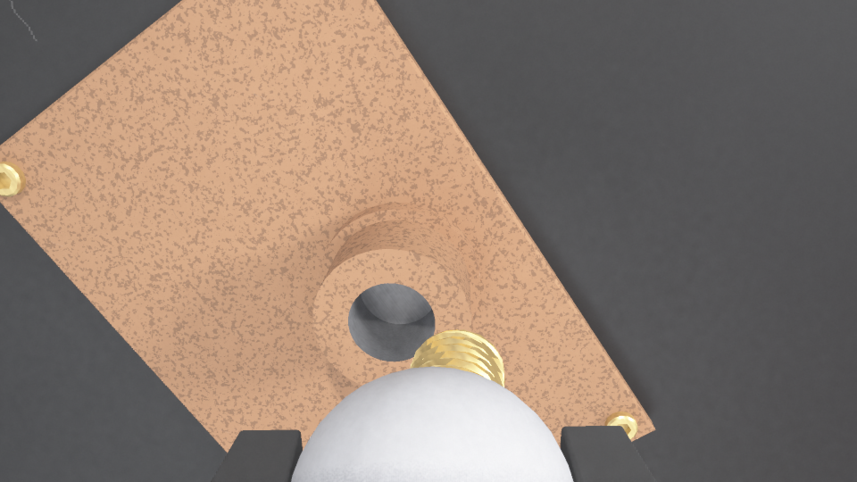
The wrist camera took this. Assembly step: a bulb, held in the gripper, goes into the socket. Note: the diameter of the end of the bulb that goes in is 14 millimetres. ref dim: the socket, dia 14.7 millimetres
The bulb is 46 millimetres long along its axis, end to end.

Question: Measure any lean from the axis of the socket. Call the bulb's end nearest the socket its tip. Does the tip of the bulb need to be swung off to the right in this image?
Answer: No.

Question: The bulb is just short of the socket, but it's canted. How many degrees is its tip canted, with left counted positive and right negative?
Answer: -5°

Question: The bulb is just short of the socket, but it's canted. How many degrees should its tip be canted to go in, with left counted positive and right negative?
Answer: +5°

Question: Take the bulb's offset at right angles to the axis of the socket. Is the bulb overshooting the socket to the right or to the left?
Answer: right

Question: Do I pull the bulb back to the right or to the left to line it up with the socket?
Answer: left

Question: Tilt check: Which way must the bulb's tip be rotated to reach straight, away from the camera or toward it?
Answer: The tip must be rotated 3° toward the camera.

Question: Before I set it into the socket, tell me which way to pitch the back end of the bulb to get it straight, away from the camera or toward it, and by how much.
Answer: Away from the camera by 3°

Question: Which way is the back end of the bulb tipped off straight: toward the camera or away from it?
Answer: The back end is tipped toward the camera.
